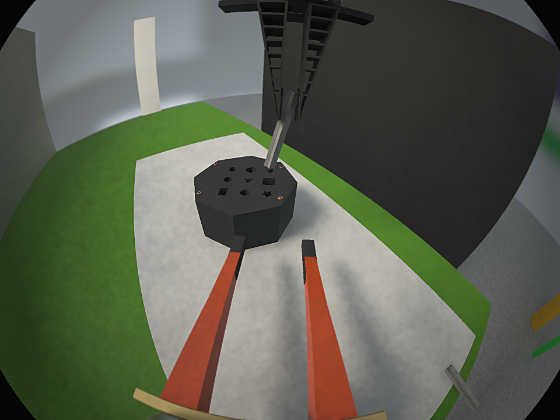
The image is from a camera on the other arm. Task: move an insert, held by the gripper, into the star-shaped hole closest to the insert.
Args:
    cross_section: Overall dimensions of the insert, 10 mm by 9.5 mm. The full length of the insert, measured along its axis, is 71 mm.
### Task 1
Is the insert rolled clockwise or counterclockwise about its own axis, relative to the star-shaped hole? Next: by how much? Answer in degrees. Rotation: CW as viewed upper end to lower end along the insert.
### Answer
Unclear from this view: somewhere between 33° clockwise and 5° counterclockwise. I'd look again from closer, or from another side.
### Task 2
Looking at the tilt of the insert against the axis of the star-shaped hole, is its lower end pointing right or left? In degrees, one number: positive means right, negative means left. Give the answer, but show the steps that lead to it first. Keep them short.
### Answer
Lower end at (269, 166)
50 mm back along its center line: (286, 114)
If it were straight, that would be at (271, 112)
The difference has a component of 14.8 px right
At about 1.28 px/mm, that's 14.8 / 1.28 = 11.6 mm
Its upper end leans asin(11.6 / 50) = 13° that way, so its lower end points left
Final answer: -13
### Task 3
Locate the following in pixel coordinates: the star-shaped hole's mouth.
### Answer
(267, 193)
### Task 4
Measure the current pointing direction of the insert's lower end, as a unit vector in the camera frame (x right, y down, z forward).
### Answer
[-0.29, 0.72, 0.63]
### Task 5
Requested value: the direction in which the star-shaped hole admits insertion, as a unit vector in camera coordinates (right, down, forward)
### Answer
[-0.06, 0.75, 0.66]
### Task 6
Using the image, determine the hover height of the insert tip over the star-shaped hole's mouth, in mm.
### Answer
30.1 mm
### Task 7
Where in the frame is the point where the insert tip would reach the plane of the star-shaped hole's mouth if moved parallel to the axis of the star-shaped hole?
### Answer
(268, 193)
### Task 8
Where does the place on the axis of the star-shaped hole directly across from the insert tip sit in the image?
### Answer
(268, 167)
